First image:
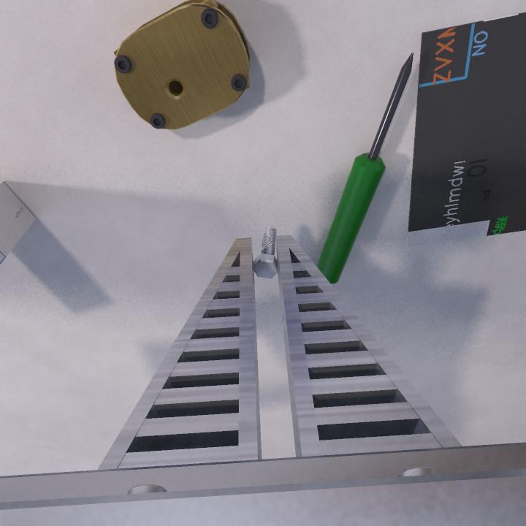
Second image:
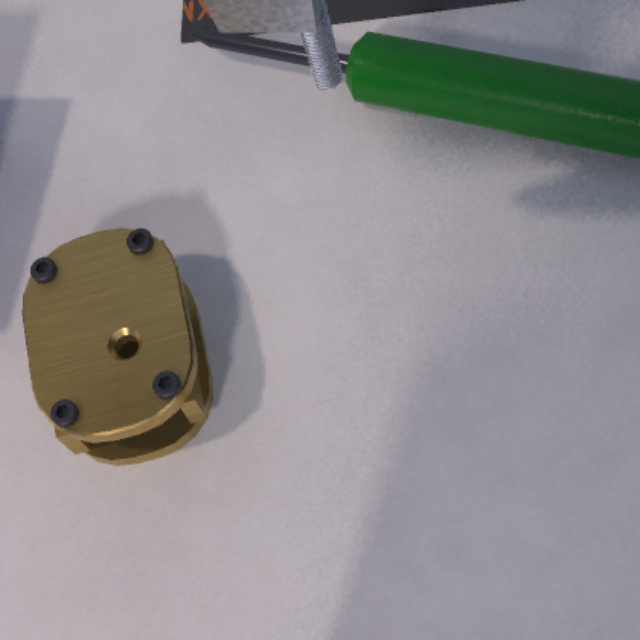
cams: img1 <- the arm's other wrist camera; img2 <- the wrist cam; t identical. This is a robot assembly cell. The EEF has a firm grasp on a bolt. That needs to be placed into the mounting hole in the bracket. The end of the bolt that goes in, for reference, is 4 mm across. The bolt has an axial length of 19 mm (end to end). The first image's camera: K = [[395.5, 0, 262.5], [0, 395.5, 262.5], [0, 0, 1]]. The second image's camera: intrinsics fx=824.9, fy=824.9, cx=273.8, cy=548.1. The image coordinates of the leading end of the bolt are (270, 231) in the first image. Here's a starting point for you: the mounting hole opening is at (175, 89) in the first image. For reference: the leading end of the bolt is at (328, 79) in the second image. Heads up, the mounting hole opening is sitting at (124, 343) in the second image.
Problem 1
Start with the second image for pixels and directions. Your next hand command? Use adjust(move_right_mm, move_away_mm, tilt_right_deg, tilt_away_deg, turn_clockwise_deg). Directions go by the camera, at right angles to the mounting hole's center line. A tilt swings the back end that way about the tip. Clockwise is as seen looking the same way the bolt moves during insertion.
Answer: adjust(-43.4, -7.6, 6, 3, 0)
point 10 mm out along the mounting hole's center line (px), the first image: (169, 99)
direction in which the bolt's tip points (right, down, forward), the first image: [0.09, -0.60, 0.80]
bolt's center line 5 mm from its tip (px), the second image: (321, 52)
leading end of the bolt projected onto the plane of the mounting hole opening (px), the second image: (346, 210)
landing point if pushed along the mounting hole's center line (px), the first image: (268, 186)
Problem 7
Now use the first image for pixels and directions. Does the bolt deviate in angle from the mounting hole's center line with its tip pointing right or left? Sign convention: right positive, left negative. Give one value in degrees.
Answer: 6
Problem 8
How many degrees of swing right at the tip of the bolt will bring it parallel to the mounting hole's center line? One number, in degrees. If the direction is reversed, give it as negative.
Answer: -6
